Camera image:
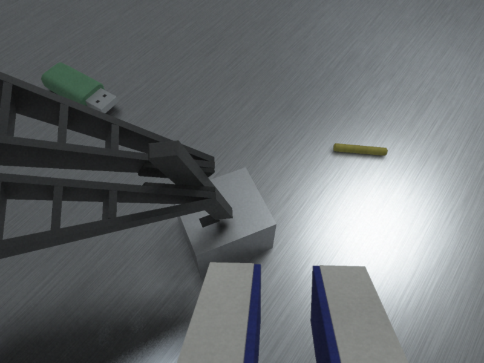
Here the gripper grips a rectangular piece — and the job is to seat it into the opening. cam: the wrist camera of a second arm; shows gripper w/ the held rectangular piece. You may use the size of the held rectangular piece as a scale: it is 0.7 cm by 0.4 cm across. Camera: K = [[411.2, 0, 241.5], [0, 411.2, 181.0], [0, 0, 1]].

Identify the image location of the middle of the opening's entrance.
(209, 219)
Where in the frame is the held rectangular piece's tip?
(224, 214)
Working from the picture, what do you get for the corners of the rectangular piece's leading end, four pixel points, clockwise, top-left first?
(215, 210), (232, 208), (233, 218), (215, 219)
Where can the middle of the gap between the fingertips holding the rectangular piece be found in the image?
(210, 183)
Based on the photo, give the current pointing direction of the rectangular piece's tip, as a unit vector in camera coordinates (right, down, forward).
[0.14, 0.27, 0.95]
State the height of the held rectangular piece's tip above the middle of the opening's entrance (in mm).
3.6 mm
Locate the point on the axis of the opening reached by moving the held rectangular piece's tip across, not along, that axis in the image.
(208, 215)
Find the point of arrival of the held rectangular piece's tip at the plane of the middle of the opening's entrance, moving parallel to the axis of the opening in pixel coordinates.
(224, 218)
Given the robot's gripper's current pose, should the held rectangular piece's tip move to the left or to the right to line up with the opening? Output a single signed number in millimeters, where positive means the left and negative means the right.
6.0
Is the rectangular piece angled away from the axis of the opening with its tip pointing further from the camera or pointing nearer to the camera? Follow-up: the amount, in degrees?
further, 17°
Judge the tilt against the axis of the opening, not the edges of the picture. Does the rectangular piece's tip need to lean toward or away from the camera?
It needs to lean toward the camera.
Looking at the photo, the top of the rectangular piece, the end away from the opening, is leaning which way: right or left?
left
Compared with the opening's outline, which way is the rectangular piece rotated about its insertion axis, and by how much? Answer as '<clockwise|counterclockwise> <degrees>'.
clockwise 22
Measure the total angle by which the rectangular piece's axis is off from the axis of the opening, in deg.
20°
